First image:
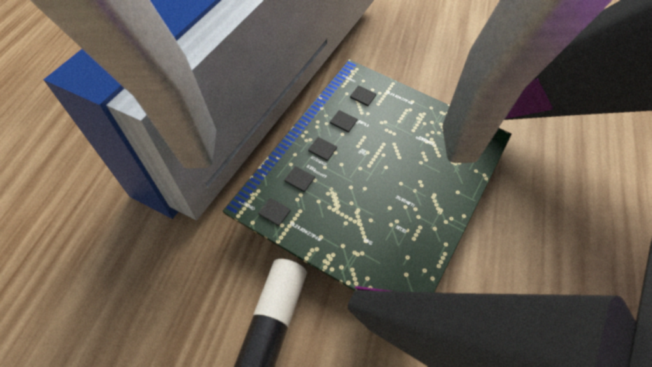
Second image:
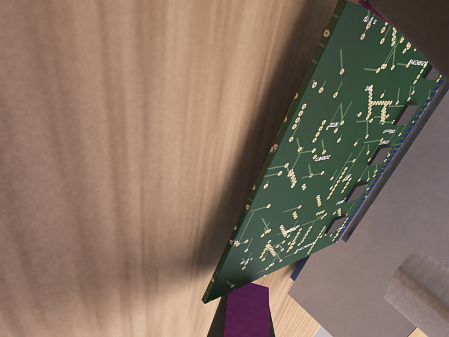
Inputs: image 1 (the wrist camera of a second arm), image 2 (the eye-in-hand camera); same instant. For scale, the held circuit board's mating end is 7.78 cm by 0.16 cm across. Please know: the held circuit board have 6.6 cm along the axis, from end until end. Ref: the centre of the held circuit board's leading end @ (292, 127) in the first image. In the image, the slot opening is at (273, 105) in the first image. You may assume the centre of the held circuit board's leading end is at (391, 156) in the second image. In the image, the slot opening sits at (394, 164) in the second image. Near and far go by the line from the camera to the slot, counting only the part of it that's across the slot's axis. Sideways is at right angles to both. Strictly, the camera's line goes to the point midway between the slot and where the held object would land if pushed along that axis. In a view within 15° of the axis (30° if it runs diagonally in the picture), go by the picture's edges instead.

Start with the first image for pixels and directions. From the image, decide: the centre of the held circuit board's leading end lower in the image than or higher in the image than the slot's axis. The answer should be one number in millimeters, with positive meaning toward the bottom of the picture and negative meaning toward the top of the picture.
4.9

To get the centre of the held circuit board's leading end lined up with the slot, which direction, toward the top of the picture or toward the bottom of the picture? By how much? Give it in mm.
Up, 4.9 mm

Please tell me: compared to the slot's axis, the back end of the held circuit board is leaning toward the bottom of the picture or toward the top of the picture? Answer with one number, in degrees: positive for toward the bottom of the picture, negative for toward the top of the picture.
5

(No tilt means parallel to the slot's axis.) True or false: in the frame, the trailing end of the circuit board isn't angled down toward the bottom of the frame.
False

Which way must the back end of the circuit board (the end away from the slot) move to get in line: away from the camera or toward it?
Toward it

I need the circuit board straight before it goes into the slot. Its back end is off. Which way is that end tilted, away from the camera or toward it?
Away from the camera.

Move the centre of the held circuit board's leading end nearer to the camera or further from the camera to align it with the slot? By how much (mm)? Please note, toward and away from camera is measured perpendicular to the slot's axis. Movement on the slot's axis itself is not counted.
Further, 3.5 mm

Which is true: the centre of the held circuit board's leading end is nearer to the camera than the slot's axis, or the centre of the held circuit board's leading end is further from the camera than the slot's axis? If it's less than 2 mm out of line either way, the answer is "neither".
Nearer
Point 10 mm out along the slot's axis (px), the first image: (297, 114)
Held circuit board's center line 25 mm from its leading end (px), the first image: (356, 160)
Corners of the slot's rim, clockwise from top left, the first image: (325, 39), (326, 44), (209, 186), (207, 181)
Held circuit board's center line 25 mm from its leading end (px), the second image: (352, 165)
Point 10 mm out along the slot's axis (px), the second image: (383, 170)
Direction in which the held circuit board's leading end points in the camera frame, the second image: [0.74, -0.12, 0.66]
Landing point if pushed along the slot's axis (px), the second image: (403, 150)
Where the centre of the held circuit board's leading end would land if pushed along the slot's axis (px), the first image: (264, 116)

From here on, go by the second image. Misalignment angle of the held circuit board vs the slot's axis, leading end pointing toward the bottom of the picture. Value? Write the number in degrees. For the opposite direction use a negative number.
6

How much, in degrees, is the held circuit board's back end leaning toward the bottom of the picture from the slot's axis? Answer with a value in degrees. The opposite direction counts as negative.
-6
